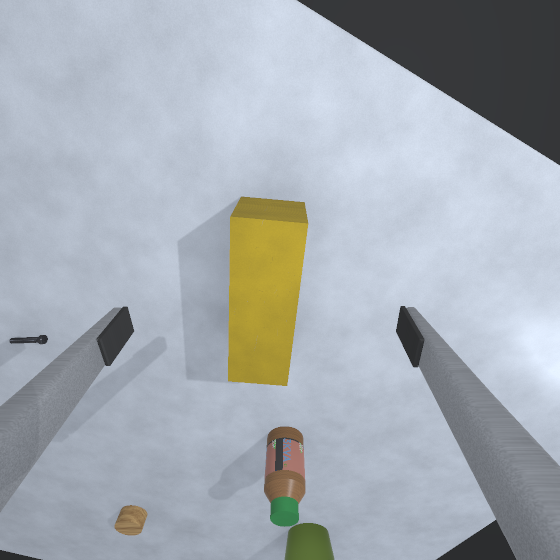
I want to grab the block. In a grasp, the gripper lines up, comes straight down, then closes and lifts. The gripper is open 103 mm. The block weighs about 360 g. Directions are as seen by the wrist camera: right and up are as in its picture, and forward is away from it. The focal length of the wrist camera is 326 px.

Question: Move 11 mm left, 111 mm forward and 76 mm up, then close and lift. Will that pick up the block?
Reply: No.

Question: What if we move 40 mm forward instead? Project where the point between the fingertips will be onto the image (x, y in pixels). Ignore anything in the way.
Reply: [267, 309]

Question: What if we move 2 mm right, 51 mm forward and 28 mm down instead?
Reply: [270, 359]
